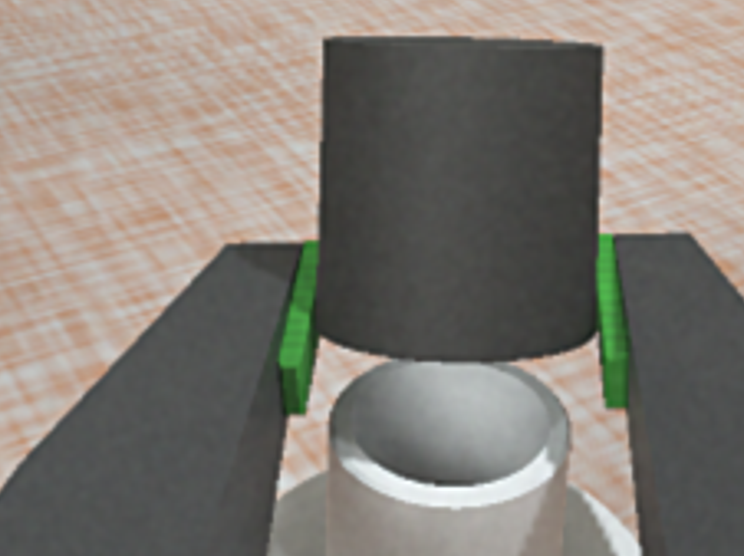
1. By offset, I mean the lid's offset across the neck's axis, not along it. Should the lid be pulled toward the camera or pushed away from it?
pulled

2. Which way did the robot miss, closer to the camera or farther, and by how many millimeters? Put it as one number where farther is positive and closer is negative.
+5.0 mm

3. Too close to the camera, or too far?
Too far.

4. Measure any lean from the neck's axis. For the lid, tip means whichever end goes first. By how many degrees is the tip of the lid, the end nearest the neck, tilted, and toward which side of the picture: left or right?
2° to the right

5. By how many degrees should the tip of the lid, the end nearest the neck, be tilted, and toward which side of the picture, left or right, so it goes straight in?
2° to the left

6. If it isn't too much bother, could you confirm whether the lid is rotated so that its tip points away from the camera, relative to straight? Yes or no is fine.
No
